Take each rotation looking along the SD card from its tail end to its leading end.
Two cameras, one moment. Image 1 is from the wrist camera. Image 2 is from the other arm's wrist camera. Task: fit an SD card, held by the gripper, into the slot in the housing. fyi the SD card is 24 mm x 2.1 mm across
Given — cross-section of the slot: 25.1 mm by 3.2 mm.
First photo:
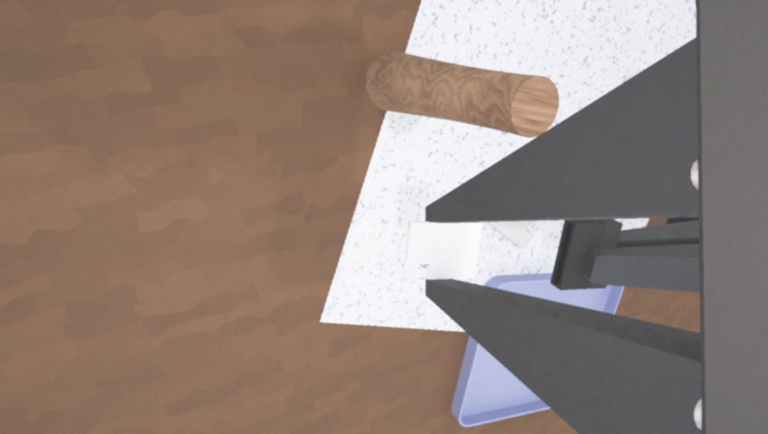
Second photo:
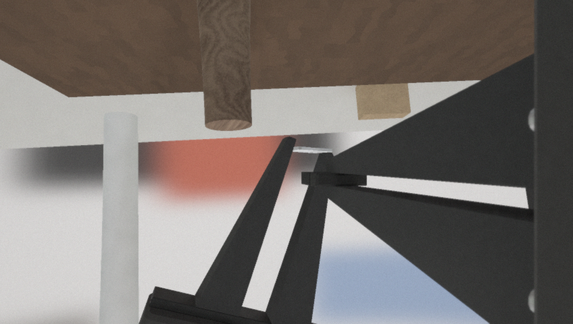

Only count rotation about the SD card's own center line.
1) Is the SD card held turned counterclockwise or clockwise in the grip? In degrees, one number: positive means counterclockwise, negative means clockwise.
-16
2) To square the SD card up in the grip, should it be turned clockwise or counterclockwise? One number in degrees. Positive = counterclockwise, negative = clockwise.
+16
